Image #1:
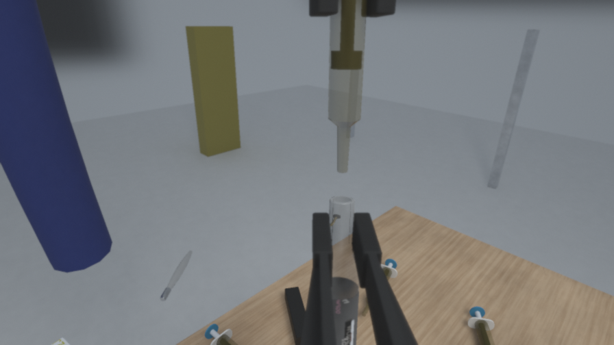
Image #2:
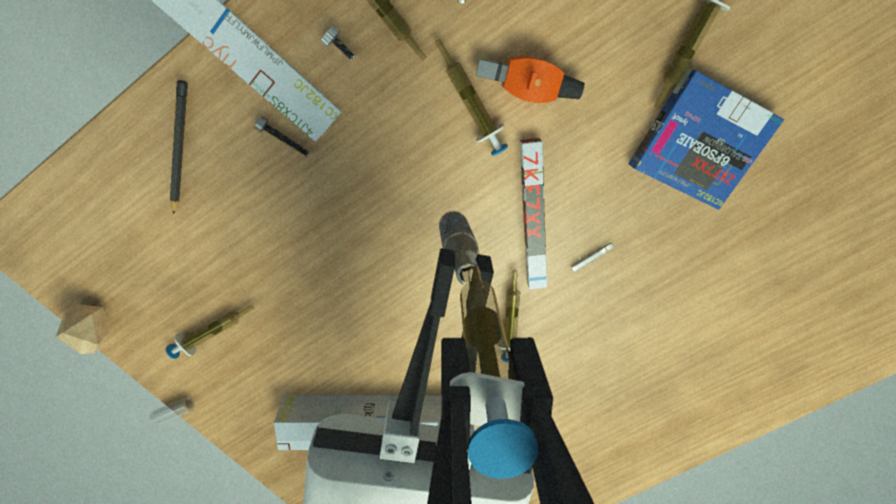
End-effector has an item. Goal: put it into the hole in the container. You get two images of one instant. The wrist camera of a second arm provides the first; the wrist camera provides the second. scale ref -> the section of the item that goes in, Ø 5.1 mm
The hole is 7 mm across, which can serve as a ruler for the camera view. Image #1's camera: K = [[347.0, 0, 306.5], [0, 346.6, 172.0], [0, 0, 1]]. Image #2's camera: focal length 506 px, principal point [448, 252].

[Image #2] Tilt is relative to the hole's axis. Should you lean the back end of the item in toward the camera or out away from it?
toward
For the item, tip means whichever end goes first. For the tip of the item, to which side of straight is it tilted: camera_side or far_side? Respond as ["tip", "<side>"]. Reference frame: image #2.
["tip", "camera_side"]
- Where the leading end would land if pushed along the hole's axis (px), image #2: [470, 263]
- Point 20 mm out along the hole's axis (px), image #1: [344, 149]
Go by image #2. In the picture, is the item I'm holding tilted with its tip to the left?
No
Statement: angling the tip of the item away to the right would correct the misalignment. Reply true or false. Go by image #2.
false
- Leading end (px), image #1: [342, 171]
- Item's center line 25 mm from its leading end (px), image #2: [478, 301]
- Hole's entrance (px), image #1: [342, 199]
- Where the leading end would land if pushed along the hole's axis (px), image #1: [341, 195]
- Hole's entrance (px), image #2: [468, 274]
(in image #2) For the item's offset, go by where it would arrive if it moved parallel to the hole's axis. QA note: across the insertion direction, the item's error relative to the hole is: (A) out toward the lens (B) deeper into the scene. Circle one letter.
A
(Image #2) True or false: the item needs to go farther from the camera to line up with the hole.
True
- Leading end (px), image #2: [473, 270]
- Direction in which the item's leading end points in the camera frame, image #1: [0.00, 0.93, 0.36]
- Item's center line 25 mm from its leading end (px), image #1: [344, 108]
